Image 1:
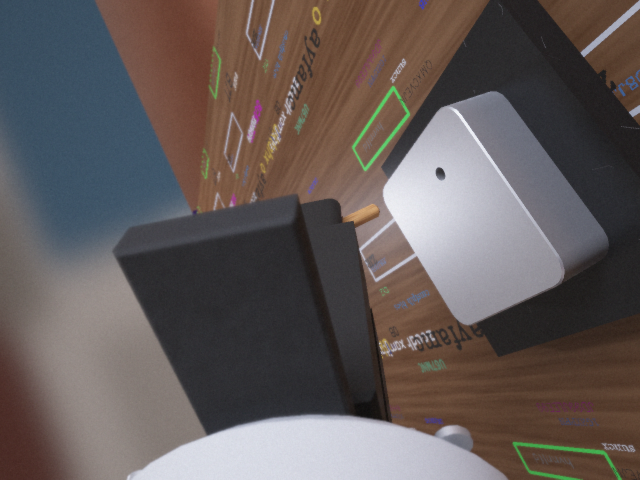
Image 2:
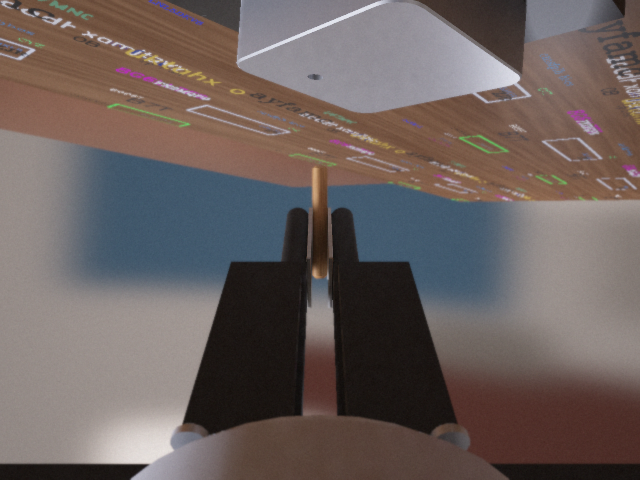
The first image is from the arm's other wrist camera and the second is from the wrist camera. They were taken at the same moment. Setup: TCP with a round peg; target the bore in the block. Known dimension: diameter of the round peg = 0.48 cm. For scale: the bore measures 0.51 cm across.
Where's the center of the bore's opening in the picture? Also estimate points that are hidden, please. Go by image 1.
x=440, y=174
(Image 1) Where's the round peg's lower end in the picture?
x=377, y=209
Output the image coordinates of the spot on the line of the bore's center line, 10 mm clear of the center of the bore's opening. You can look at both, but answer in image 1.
x=418, y=182
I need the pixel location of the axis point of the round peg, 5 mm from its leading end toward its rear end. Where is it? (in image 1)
x=364, y=215
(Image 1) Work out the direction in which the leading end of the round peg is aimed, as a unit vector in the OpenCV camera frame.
[0.85, -0.41, 0.34]
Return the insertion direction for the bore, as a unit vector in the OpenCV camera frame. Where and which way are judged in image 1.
[0.85, -0.35, 0.38]
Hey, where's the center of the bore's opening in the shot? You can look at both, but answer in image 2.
x=315, y=77
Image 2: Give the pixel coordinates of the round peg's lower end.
x=319, y=166
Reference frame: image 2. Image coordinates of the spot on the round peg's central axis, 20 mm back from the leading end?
x=319, y=228
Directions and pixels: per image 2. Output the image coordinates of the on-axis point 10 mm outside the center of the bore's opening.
x=313, y=107
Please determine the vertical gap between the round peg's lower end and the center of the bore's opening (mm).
29
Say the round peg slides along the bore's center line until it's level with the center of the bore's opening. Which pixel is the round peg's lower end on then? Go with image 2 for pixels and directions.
x=326, y=77
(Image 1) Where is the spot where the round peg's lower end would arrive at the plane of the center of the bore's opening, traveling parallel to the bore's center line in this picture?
x=441, y=183
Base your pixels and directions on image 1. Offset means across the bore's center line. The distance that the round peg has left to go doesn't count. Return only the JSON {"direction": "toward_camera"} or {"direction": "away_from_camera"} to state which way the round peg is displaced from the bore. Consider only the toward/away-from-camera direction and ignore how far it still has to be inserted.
{"direction": "away_from_camera"}
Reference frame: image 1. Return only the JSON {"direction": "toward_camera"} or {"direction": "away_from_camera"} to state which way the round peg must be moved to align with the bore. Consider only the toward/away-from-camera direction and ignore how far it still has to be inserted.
{"direction": "toward_camera"}
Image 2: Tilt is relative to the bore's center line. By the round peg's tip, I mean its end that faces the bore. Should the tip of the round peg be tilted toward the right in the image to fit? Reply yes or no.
yes
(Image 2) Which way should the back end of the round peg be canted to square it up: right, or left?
It should be canted left.
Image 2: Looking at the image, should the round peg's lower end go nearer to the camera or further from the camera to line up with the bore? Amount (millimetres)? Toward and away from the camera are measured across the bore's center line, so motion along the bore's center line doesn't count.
0 mm
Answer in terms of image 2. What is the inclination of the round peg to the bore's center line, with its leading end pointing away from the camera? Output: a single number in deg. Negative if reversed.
-0.7
